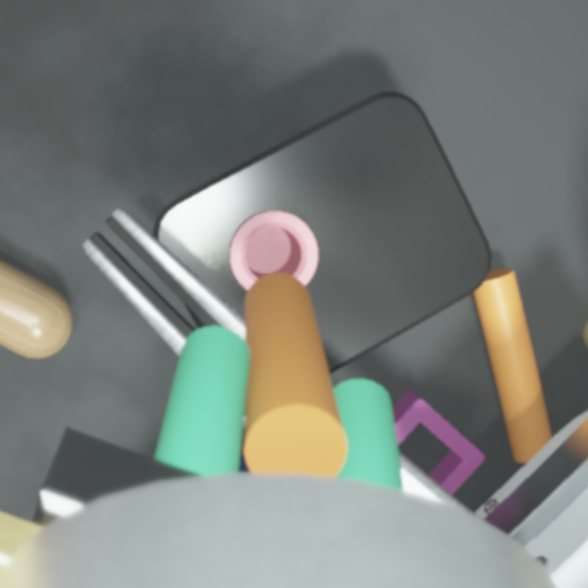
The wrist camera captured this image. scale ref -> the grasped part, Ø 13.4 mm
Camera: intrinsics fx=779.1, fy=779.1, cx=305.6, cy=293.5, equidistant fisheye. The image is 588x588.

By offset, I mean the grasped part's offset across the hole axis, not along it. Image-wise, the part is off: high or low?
Low
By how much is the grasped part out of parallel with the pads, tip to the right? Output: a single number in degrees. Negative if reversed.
0
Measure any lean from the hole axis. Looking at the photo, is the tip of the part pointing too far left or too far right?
It's pointing too far right.
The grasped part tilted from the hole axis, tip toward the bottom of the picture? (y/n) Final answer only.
no
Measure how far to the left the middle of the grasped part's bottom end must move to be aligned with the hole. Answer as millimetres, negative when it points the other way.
-2.4
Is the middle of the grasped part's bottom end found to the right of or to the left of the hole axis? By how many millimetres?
2.4 mm left
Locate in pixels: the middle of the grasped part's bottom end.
(277, 304)
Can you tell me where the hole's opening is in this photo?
(274, 255)
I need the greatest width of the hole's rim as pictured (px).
57
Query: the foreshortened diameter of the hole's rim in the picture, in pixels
56
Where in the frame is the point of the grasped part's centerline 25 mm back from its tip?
(283, 351)
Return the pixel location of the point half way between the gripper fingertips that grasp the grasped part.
(287, 383)
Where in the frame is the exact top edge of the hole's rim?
(274, 226)
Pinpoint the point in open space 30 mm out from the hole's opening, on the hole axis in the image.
(288, 267)
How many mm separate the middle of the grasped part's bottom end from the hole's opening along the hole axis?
Hard to tell from nearly end-on: about 20 to 40 mm. A side view would help.
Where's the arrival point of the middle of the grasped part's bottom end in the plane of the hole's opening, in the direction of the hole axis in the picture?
(264, 286)
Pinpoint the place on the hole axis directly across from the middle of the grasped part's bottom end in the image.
(289, 267)
